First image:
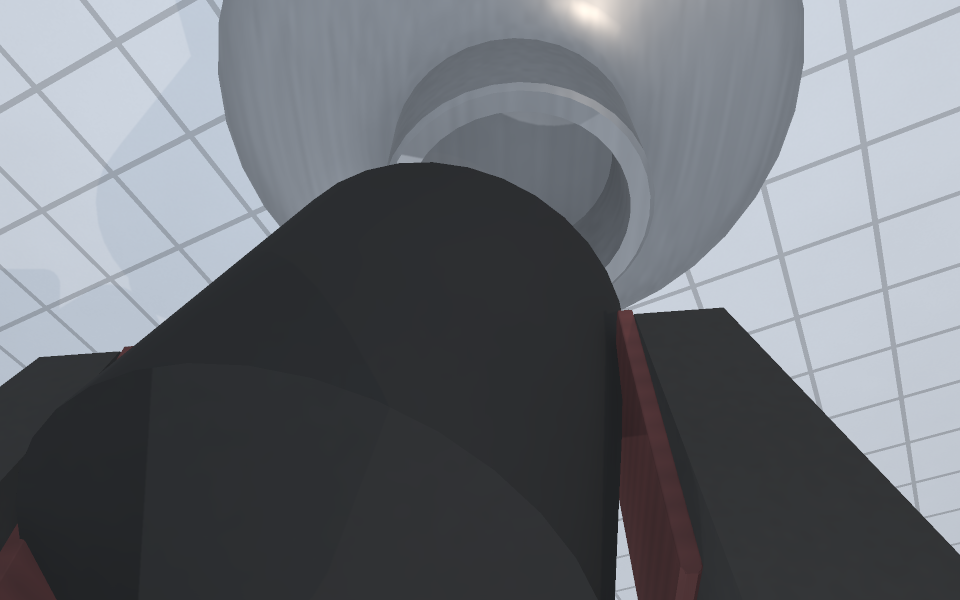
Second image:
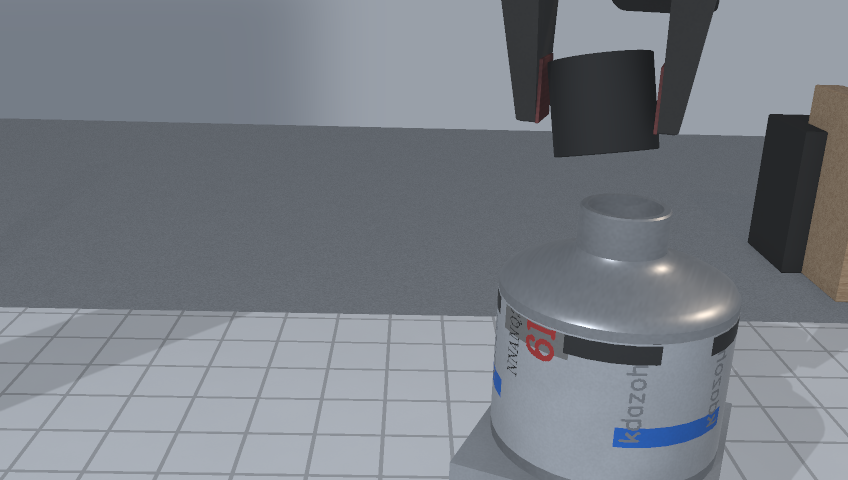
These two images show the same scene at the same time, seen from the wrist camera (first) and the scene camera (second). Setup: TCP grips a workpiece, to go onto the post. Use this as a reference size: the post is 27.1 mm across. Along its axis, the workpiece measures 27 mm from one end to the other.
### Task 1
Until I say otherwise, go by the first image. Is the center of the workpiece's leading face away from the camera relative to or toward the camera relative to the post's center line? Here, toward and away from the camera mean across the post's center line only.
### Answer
Away
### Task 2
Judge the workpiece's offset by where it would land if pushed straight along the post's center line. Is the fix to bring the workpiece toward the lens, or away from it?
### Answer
Toward the lens, 2.0 mm.
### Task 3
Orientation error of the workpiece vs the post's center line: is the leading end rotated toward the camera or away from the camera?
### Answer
Away
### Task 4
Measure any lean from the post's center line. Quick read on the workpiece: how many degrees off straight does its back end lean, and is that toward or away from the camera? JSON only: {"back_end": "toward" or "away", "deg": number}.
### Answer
{"back_end": "toward", "deg": 10}
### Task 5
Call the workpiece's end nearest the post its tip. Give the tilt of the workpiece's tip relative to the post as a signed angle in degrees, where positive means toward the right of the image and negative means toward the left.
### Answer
+12°
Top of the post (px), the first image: [517, 218]
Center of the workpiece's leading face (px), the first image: [440, 338]
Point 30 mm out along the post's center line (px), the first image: [537, 461]
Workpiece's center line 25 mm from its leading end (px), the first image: [317, 584]
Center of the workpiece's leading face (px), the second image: [606, 153]
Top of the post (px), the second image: [625, 205]
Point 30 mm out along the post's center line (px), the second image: [637, 105]
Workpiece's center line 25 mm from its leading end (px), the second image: [600, 66]
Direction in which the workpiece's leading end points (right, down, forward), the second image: [0.09, 0.99, 0.10]
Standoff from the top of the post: 15.6 mm
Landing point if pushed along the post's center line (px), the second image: [600, 204]
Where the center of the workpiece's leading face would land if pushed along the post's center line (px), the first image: [447, 236]
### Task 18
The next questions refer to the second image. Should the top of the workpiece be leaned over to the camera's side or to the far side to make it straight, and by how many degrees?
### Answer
To the camera's side, 12 degrees.
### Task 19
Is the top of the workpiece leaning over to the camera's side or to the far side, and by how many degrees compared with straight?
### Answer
To the far side, 12 degrees.
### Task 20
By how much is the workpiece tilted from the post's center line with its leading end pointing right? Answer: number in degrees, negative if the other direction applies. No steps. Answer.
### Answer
10
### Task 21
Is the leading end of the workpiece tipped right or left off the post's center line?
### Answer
Right
